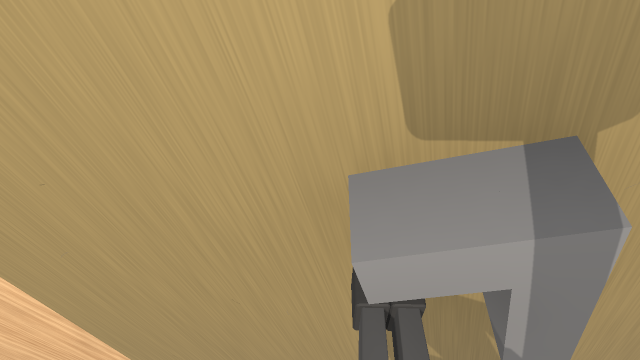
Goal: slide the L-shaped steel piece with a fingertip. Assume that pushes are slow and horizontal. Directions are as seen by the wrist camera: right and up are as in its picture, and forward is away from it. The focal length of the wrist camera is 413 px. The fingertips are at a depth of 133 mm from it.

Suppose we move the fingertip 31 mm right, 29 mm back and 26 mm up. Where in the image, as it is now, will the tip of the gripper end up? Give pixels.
(521, 197)

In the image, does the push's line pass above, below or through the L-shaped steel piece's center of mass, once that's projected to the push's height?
Above it

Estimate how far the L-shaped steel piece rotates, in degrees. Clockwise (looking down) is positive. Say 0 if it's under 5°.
38

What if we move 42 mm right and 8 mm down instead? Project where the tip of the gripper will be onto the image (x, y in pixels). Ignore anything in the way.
(513, 297)

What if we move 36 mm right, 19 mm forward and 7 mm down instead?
(473, 279)

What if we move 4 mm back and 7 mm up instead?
(385, 253)

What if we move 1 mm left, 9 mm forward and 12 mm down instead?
(376, 303)
